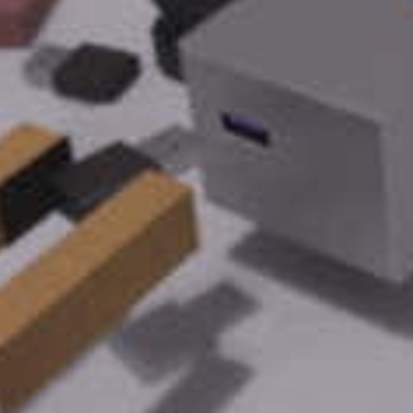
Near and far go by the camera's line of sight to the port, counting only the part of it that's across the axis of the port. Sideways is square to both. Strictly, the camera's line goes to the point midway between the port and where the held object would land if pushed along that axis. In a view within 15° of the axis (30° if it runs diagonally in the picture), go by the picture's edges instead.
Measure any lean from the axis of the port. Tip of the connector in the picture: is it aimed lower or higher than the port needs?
lower

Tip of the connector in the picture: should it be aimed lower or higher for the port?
higher

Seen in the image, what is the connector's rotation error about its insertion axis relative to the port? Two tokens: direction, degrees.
anticlockwise 10

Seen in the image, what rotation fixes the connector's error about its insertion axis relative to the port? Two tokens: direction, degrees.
clockwise 10

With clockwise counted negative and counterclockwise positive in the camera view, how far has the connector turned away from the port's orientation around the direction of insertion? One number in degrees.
+10°

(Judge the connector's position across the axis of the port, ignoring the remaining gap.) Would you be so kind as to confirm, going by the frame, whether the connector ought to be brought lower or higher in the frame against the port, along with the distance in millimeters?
Lower, 4.6 mm

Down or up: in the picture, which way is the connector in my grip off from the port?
up

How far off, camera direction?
2.8 mm too far from the camera.

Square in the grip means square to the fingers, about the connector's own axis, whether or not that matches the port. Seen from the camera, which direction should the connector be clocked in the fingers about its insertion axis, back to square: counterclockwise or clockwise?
clockwise

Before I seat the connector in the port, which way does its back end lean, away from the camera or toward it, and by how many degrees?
Away from the camera, by 10 degrees.
